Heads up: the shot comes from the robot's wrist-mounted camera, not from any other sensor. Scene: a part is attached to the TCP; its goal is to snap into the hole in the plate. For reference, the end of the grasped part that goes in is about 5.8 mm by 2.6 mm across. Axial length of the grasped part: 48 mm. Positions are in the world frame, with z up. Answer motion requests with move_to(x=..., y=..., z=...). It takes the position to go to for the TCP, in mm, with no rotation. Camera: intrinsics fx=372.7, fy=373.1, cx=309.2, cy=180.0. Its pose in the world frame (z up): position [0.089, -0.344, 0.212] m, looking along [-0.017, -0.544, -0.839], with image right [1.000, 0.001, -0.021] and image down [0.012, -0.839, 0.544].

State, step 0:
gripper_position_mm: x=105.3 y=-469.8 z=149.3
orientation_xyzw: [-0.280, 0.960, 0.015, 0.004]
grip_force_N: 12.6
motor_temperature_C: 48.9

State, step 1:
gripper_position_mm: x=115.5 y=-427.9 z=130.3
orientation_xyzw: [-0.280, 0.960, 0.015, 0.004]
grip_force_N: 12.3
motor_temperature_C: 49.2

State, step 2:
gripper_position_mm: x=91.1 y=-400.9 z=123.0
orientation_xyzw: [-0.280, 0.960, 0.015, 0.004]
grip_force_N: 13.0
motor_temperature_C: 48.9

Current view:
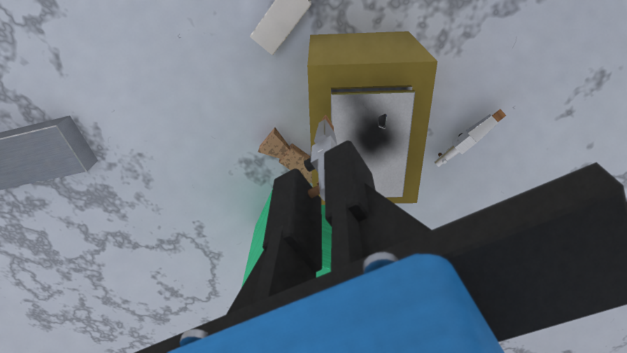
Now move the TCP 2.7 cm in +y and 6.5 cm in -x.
move_to(x=26.1, y=-373.9, z=123.0)
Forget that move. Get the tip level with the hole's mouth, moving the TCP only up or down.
move_to(x=91.1, y=-400.9, z=103.9)
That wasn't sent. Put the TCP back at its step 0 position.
move_to(x=105.3, y=-469.8, z=149.3)
